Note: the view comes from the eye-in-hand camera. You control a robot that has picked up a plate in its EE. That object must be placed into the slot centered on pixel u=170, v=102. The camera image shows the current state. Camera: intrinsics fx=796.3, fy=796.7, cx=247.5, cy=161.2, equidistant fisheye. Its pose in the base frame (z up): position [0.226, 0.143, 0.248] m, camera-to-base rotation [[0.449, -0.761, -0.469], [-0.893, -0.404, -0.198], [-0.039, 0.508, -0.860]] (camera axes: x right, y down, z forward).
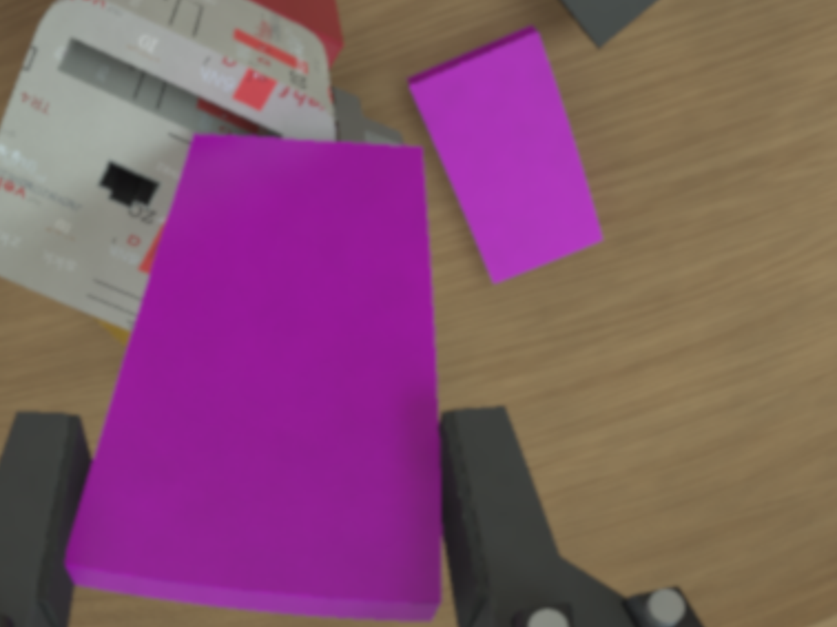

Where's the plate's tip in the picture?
[306, 152]
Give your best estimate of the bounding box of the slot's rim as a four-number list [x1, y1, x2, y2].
[56, 36, 283, 164]
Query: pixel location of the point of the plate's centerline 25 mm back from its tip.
[297, 232]
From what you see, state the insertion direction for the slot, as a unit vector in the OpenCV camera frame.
[0.04, -0.51, 0.86]
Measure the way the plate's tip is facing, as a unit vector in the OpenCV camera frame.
[0.13, -0.60, 0.79]
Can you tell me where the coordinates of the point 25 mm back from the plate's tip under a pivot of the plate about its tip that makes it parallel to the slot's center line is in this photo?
[310, 221]
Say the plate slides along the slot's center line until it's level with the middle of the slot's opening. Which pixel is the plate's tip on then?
[306, 144]
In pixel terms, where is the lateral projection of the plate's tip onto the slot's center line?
[168, 109]
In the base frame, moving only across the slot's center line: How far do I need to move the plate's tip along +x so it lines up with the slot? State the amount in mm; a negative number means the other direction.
-4.4
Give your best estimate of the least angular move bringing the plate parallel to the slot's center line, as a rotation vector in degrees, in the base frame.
[2, 8, 0]
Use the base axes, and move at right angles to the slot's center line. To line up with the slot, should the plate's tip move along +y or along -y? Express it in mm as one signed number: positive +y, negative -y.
29.8
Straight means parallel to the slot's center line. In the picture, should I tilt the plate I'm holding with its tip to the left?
Yes
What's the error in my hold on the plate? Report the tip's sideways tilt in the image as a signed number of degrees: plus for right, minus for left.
4.4°
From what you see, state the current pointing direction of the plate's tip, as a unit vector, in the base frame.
[0.14, -0.03, -0.99]
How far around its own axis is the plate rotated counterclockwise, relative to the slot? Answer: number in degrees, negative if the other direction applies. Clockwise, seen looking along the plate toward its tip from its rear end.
27.4
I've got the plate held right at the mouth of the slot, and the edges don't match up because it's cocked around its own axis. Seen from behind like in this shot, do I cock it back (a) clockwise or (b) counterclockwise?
a
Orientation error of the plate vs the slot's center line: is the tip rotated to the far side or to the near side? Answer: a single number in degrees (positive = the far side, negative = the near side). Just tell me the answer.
-6.8
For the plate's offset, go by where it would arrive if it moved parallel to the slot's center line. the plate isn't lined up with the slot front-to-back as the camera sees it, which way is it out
back, away from the camera
